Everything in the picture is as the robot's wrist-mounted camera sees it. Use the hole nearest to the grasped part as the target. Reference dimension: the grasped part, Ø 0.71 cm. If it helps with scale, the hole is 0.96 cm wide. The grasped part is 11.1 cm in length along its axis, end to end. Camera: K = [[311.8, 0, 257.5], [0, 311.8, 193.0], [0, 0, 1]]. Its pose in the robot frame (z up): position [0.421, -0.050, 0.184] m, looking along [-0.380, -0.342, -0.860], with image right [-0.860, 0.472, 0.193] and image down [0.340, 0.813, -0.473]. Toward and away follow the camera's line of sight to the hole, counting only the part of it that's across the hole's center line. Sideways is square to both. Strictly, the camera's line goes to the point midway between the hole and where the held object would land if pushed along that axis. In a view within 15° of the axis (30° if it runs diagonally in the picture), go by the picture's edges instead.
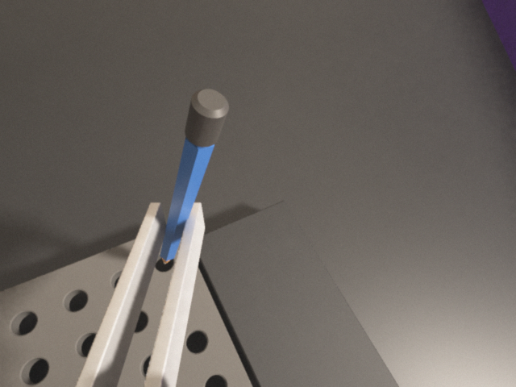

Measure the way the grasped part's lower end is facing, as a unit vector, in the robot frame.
[0.12, -0.07, -0.99]

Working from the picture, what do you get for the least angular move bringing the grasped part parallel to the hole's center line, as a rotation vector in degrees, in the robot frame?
[4, 7, 0]

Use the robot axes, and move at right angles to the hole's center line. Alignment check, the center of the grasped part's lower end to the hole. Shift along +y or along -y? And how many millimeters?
3 mm -y

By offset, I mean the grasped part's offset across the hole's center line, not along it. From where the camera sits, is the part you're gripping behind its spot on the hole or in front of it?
In front

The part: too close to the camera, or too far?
Too close

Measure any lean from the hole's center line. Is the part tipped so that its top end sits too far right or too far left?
right

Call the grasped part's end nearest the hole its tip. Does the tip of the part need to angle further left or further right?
Further right
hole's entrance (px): (163, 262)
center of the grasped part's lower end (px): (165, 263)
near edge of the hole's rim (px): (165, 271)
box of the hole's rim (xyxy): [153, 252, 173, 271]
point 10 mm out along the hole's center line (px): (162, 256)
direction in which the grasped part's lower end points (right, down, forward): [-0.32, 0.46, 0.83]
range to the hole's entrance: 16.8 cm
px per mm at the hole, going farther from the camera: 1.9
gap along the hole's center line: 7 mm
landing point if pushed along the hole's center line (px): (165, 267)
